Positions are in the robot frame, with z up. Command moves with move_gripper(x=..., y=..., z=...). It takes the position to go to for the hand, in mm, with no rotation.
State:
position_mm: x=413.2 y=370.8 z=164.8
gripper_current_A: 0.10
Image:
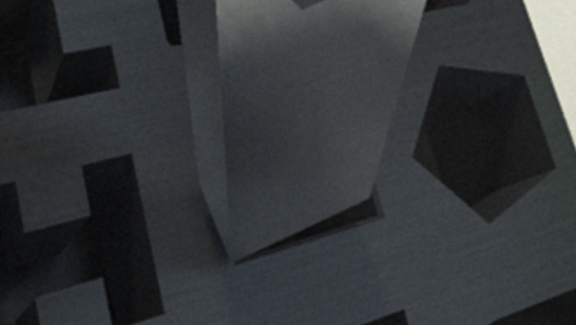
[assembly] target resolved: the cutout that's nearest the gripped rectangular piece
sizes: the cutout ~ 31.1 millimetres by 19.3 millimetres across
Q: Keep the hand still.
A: move_gripper(x=413.2, y=370.8, z=164.8)
